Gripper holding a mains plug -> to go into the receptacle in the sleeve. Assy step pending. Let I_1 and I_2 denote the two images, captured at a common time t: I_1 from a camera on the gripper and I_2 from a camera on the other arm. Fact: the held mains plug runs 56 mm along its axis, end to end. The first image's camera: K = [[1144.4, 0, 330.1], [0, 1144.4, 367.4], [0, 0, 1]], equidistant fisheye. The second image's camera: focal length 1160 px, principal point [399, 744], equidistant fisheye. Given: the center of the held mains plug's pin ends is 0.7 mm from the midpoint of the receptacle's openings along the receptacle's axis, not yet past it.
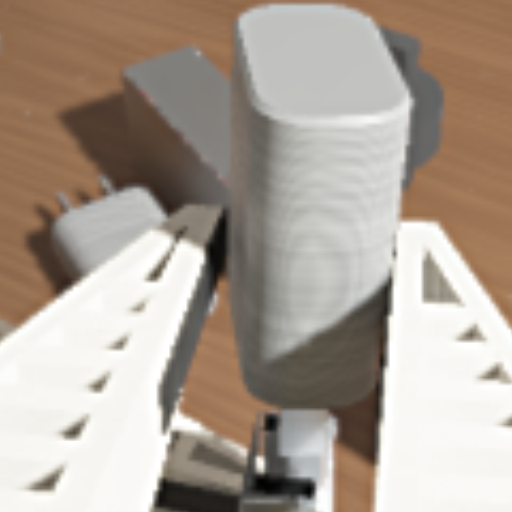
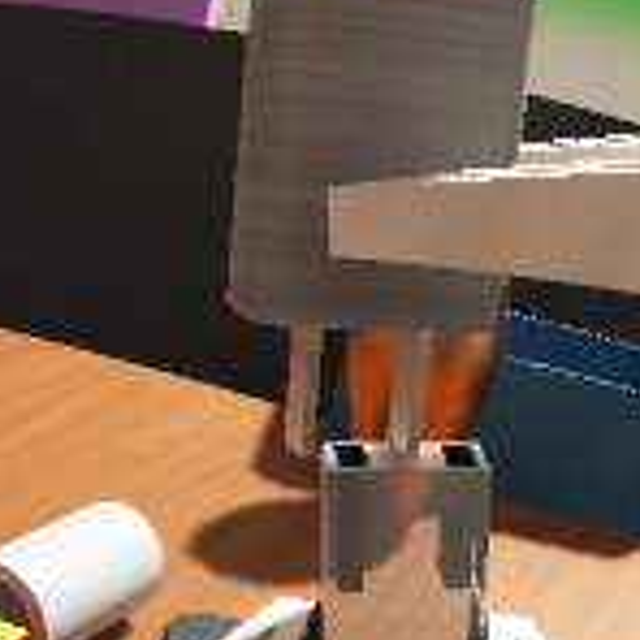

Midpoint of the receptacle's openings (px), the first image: [289, 454]
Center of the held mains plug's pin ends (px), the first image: [293, 421]
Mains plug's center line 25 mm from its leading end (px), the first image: [302, 278]
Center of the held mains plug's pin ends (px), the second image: [350, 450]
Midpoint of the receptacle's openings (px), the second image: [405, 455]
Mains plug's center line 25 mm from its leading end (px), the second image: [371, 235]
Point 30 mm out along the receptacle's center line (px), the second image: [413, 197]
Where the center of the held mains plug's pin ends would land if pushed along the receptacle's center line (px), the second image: [350, 455]
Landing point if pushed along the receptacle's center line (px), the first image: [293, 424]
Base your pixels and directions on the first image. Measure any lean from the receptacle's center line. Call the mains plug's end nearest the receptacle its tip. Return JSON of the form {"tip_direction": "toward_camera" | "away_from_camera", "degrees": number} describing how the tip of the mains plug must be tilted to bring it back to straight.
{"tip_direction": "toward_camera", "degrees": 4}
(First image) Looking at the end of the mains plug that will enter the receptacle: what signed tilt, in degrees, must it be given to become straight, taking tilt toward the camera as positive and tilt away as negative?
4°
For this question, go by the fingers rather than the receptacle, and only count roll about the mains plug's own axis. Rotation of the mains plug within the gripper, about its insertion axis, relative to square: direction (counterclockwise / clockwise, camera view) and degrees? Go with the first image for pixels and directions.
counterclockwise, 15°
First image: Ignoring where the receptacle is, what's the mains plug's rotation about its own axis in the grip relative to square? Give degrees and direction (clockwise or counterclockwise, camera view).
15° counterclockwise
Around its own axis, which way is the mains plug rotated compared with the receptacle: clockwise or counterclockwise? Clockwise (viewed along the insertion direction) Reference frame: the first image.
Counterclockwise
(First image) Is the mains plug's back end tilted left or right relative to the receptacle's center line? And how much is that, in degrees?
1° right
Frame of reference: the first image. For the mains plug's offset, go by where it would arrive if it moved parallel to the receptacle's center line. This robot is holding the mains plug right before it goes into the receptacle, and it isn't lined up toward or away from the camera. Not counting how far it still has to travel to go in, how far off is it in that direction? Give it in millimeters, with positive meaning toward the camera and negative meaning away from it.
-6.3 mm
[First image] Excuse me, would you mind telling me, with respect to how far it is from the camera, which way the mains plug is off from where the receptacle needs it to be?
Too far from the camera
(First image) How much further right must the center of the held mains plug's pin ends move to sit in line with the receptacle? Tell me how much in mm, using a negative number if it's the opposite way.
-0.5
